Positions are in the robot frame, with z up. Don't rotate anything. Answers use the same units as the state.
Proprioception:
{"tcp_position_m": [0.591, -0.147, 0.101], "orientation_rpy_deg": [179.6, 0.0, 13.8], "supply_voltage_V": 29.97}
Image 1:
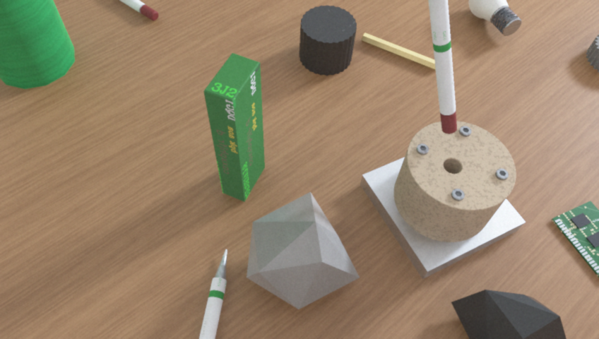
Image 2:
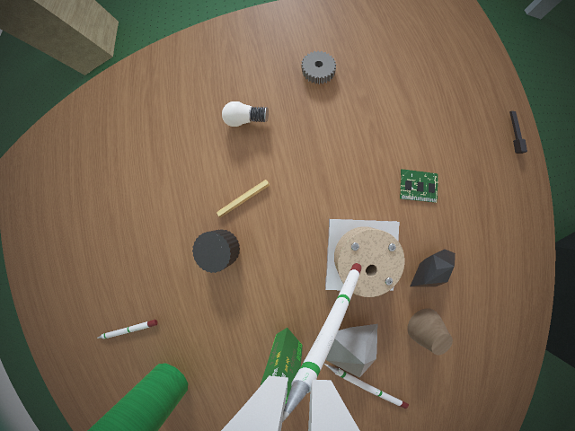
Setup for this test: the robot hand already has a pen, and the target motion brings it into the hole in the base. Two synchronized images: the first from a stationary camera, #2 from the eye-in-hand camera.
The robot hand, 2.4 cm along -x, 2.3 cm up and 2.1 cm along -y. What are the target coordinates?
[0.567, -0.168, 0.124]
